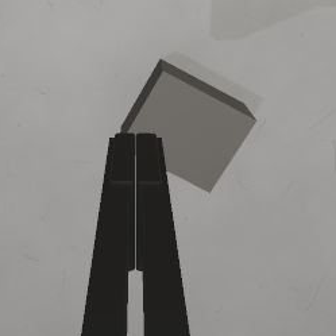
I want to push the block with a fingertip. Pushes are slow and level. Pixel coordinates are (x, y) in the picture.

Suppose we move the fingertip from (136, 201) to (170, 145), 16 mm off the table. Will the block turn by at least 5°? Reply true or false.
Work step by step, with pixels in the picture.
In the picture, it goes mostly up.
The center of mass is at (184, 123).
The push's line passes through the center of mass.
Pushing up, through the center of mass, slides it with almost no turn.
Answer: false
